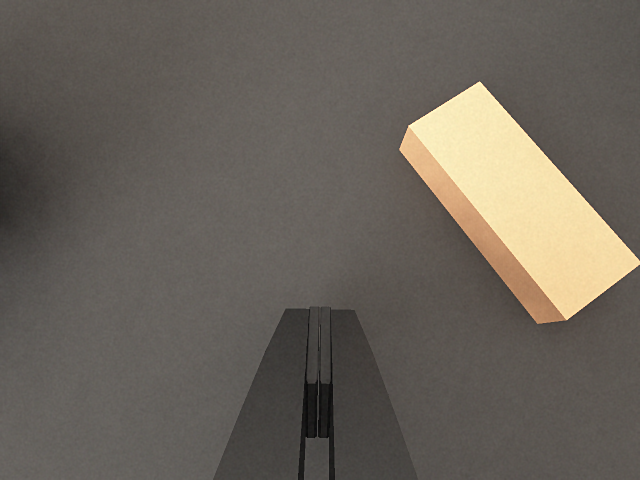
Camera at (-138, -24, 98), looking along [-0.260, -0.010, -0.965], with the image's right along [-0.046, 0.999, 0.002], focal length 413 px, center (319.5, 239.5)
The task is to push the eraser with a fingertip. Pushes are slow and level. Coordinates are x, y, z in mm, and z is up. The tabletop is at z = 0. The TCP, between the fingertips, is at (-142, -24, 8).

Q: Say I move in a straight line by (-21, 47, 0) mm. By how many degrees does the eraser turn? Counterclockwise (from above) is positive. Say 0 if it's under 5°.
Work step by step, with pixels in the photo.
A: The push goes from (319, 333) to (532, 248).
In the photo, it goes mostly right.
The center of mass is at (508, 200).
The push's line passes below the center of mass.
Pushing right, below the center of mass, turns it counterclockwise.
Answer: 24
